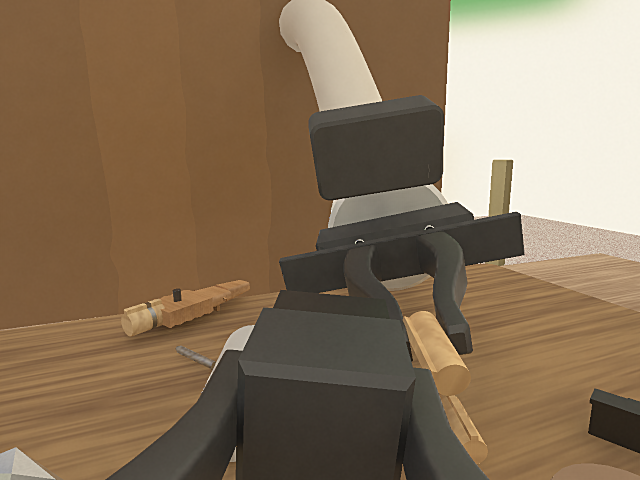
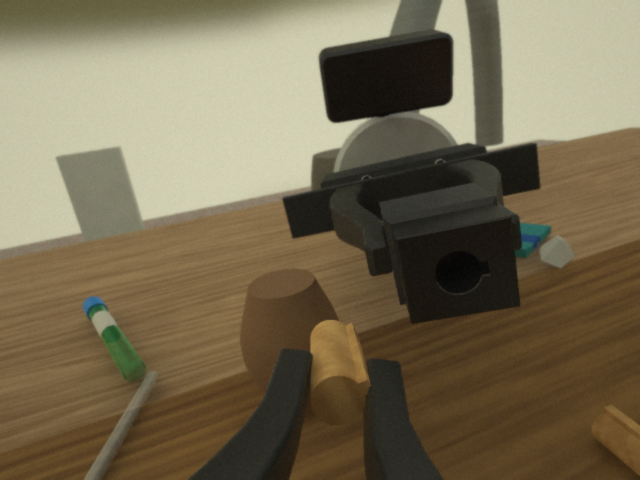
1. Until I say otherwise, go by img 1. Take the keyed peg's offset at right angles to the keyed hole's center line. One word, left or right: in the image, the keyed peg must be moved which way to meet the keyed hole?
left
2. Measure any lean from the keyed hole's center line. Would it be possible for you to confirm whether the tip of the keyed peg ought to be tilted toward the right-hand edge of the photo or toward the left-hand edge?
It ought to be tilted toward the left-hand edge.
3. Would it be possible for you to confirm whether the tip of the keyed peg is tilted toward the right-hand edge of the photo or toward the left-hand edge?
It is tilted toward the right-hand edge.
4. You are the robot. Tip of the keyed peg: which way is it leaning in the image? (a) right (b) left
a
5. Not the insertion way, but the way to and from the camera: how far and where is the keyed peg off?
19.2 mm too far from the camera
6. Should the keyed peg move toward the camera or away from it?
toward
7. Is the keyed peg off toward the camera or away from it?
away
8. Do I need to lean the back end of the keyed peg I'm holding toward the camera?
No.
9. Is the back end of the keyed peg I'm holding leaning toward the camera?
Yes.
